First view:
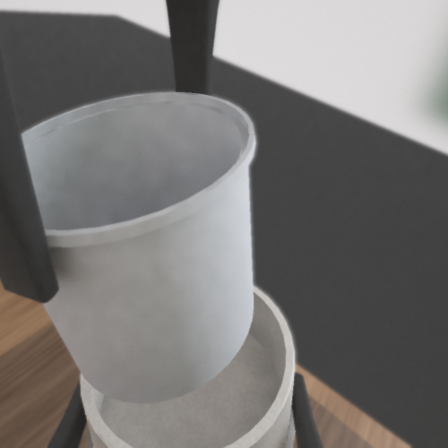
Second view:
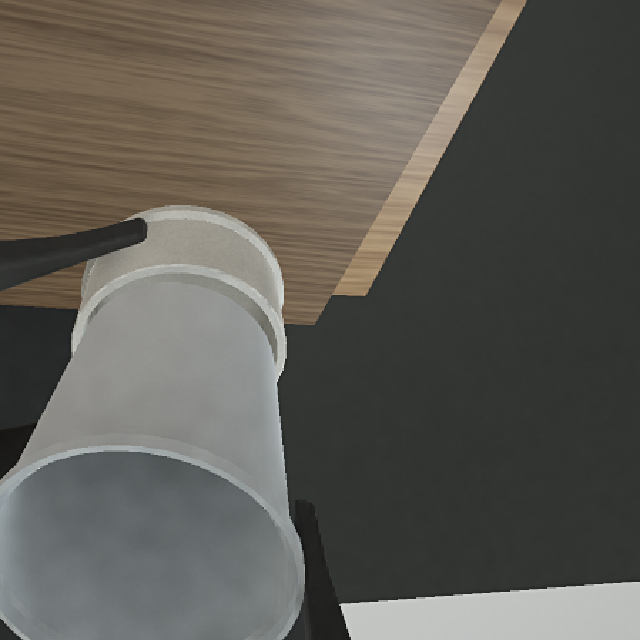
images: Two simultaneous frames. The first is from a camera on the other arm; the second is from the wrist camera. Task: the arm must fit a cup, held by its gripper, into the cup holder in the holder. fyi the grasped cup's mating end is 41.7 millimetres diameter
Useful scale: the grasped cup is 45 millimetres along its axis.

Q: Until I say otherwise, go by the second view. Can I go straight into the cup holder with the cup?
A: No. Swing the cup's back end 5° right and 4° away from the camera, pivoting on its leading end. Shift the cup 6.0 mm away from the camera. Then guide it straight in.
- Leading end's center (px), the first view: (165, 307)
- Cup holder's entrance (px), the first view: (190, 345)
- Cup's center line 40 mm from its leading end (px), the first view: (127, 163)
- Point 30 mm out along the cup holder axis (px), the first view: (183, 247)
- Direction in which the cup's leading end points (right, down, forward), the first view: [0.10, 0.89, 0.44]
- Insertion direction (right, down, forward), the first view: [0.00, 0.91, 0.41]
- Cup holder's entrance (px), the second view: (178, 353)
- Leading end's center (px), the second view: (176, 366)
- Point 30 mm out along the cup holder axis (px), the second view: (170, 470)
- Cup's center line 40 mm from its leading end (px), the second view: (142, 545)
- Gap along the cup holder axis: 10.0 mm
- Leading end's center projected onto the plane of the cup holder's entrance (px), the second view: (179, 333)
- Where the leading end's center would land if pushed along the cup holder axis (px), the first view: (168, 337)
